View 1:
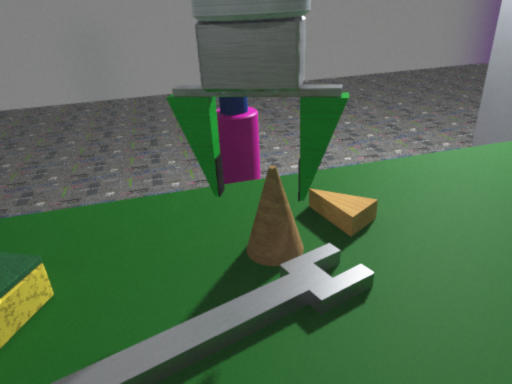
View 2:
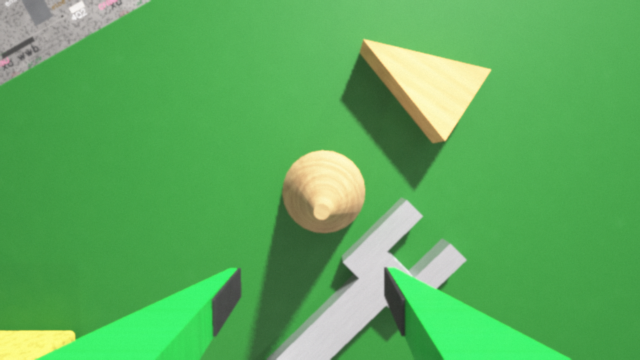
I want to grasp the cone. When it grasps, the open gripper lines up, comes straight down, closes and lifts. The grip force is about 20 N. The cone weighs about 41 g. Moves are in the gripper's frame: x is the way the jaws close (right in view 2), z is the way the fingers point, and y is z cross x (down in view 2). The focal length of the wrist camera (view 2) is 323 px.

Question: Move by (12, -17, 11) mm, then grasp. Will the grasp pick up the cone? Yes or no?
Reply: No
